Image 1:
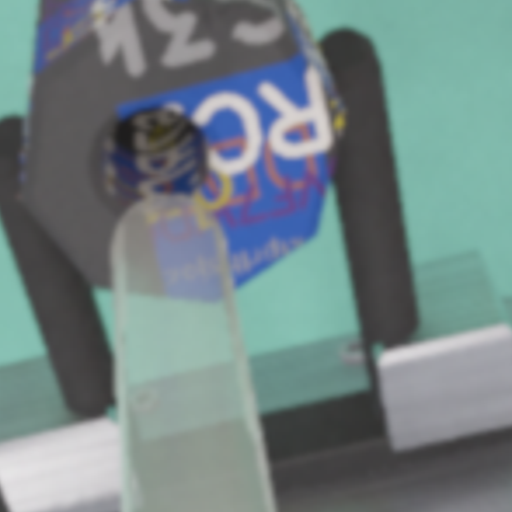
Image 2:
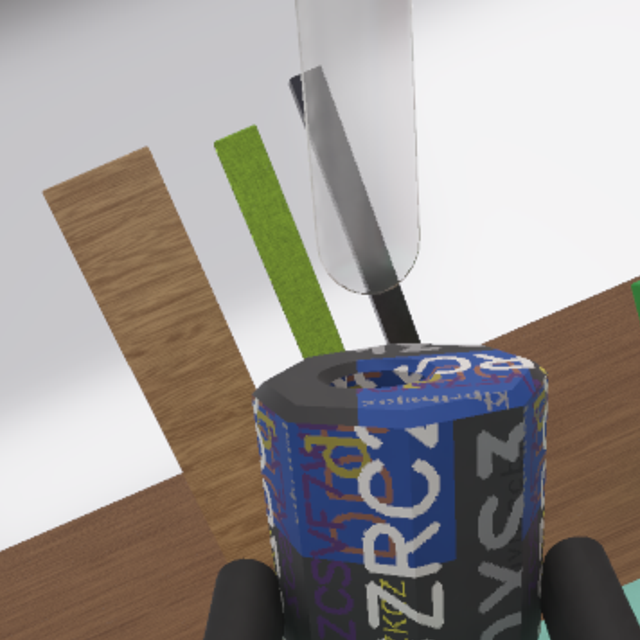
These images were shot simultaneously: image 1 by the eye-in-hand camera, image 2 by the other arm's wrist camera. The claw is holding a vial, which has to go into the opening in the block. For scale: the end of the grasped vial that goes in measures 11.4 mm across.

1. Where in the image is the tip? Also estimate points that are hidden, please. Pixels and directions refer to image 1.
(166, 229)
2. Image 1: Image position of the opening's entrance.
(156, 165)
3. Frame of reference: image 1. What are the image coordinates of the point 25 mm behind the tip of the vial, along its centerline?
(179, 344)
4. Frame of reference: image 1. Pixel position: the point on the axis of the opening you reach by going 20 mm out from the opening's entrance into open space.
(164, 244)
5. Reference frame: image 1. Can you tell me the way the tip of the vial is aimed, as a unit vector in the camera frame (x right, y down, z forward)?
[-0.02, -0.57, 0.82]
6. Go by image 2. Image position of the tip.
(371, 293)
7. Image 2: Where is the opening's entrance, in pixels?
(377, 372)
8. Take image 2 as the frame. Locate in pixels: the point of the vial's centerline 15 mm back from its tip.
(362, 144)
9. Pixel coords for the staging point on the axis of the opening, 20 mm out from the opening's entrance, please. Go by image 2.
(365, 191)
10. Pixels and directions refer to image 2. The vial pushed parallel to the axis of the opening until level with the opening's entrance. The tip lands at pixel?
(376, 378)
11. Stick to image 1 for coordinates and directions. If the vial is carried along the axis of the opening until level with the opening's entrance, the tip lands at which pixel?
(162, 192)
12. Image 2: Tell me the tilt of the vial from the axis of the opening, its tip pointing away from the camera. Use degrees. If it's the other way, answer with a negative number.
0.0
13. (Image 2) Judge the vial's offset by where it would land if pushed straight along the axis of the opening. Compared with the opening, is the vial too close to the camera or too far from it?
Too close
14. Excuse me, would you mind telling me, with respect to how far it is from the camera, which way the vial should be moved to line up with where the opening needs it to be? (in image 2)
Farther from the camera
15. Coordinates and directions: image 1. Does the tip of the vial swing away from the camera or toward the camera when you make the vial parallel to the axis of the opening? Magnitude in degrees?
0.0°
